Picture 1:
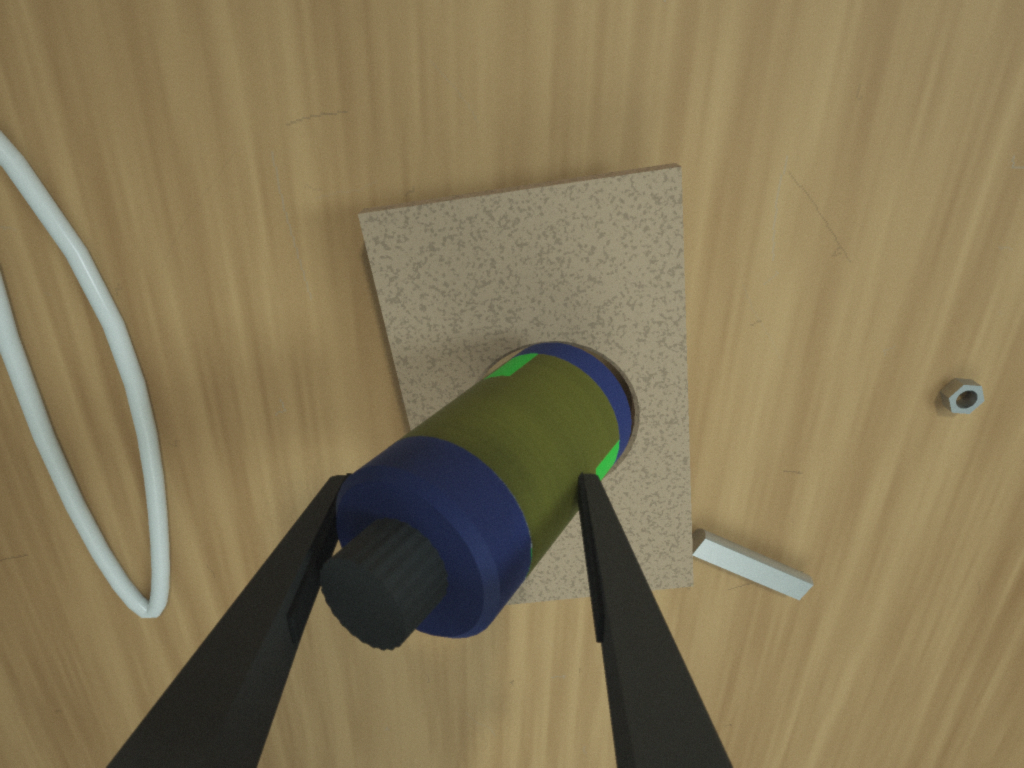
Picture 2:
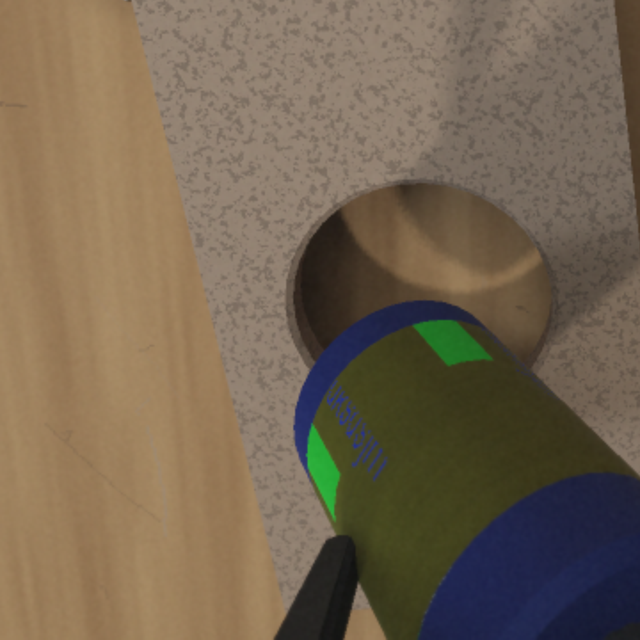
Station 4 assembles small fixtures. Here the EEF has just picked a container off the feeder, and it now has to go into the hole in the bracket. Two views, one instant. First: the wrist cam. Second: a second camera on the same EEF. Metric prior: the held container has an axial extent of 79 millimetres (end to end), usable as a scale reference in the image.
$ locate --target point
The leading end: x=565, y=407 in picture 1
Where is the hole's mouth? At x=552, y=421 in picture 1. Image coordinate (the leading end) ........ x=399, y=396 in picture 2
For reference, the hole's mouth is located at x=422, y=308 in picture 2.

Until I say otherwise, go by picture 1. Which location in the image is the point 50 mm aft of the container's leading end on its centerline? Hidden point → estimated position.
x=457, y=511

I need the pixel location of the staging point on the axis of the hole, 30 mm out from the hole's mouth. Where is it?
x=557, y=482

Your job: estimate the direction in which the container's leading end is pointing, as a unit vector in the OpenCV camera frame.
[0.50, -0.39, 0.77]

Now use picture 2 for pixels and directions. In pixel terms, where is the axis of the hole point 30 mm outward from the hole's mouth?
x=397, y=403

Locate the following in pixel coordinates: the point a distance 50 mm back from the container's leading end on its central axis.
x=542, y=593

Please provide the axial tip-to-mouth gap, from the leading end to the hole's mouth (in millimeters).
11.5 mm

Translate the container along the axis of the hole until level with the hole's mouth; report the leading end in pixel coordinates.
x=408, y=361

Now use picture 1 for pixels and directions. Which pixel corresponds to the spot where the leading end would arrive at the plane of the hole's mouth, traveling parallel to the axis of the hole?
x=563, y=387

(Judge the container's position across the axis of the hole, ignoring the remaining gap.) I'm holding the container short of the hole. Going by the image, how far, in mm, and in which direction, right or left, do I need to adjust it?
4.2 mm, left

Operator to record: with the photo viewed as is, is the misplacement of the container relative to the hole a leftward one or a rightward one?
Rightward

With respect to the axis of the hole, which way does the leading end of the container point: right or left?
Right

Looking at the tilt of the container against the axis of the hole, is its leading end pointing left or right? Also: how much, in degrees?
Right, 29 degrees

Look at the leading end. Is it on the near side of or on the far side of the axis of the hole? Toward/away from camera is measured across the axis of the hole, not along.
Near side

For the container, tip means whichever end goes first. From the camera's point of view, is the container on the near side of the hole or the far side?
The near side.

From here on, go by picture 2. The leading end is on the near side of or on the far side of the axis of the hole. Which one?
Far side

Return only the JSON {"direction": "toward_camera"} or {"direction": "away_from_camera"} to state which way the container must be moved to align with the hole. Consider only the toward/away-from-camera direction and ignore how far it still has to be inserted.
{"direction": "toward_camera"}
